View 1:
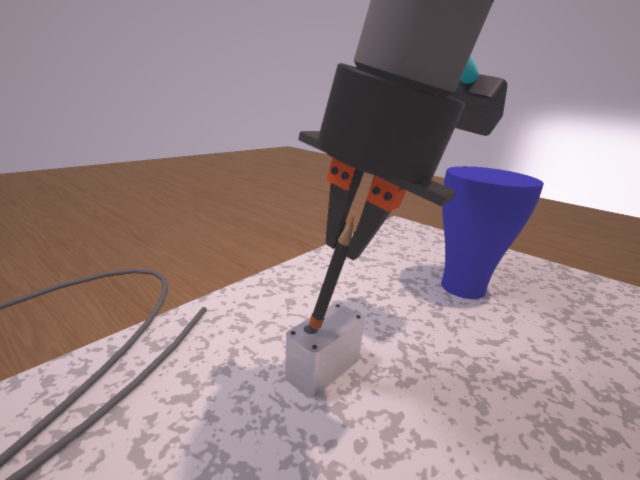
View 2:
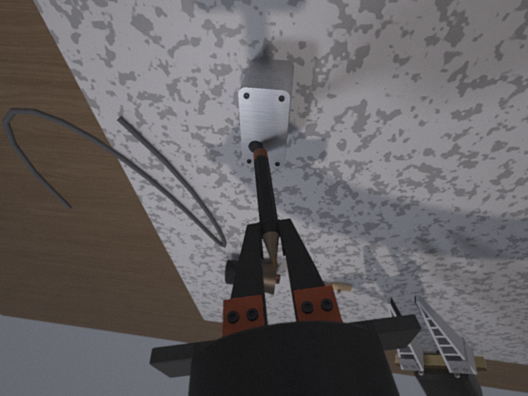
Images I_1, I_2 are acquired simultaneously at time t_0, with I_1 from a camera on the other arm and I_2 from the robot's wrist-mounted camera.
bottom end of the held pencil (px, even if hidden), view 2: x=260, y=153
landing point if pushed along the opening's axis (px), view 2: x=261, y=148
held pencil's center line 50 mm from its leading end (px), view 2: x=266, y=201
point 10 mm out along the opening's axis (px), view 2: x=254, y=155
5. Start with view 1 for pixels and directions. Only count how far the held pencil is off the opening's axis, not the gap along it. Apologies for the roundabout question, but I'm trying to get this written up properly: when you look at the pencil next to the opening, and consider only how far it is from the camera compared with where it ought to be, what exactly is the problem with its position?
It's too close to the camera
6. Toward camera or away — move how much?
2.7 mm away from the camera.
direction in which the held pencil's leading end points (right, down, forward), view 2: [-0.08, -0.70, 0.70]
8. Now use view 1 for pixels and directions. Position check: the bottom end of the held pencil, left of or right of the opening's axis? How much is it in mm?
right, 3.0 mm
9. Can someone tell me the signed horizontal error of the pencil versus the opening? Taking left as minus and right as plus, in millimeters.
+3.0 mm
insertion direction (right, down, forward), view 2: [0.13, -0.74, 0.66]
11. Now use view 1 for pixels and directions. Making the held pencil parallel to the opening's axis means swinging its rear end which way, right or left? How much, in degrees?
left, 12°
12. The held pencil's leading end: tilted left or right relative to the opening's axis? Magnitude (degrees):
left, 12°
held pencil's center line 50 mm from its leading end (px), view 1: x=333, y=274
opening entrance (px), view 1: x=311, y=329
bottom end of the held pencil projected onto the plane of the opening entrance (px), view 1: x=314, y=331
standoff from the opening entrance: 6.6 mm
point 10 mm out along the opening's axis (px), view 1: x=311, y=318
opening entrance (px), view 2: x=256, y=147
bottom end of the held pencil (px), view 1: x=315, y=324
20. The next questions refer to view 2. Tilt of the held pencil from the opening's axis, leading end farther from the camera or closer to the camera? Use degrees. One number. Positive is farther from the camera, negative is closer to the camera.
6
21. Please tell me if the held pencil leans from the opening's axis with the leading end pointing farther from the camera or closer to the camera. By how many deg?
farther, 6°
